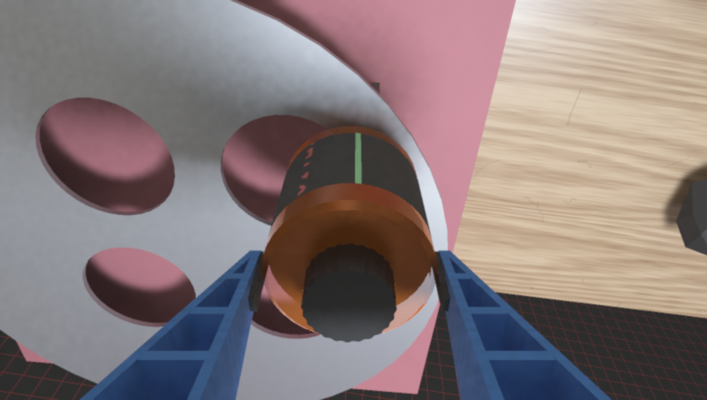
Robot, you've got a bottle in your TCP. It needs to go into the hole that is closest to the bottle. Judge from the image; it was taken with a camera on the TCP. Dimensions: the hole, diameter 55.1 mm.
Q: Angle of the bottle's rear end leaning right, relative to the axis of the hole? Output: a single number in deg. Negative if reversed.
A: 2
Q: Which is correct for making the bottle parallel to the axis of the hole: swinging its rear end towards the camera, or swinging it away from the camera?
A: away
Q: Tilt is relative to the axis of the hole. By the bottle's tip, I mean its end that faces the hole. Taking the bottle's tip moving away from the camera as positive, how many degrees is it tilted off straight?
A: 5°
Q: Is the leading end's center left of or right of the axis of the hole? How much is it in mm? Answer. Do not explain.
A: right, 25.4 mm
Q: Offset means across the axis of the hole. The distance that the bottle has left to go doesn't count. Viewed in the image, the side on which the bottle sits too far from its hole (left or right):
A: Right
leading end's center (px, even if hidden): (351, 185)
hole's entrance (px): (288, 176)
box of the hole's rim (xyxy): [220, 114, 355, 229]
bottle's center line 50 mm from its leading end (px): (349, 263)
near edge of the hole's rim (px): (297, 116)
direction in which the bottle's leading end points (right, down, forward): [0.00, -0.50, 0.87]
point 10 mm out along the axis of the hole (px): (284, 190)
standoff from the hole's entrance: 3.5 mm
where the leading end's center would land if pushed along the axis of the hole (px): (351, 180)
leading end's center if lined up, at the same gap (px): (287, 181)
